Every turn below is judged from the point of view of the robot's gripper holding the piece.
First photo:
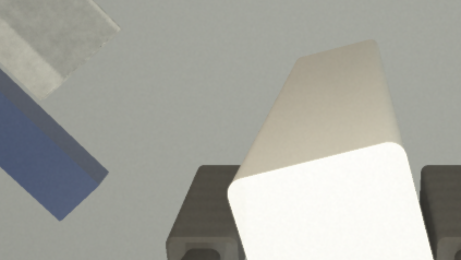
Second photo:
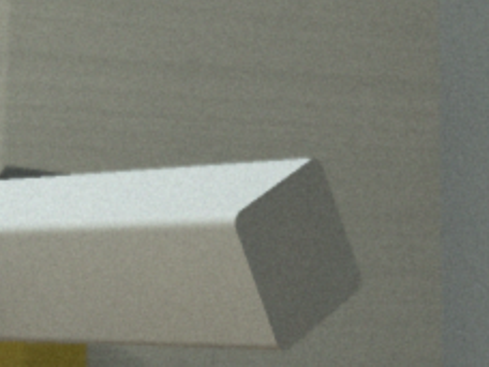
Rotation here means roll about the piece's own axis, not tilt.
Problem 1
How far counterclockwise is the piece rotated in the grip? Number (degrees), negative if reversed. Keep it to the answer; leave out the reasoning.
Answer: 15
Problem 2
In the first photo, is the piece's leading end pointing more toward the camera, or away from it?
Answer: away
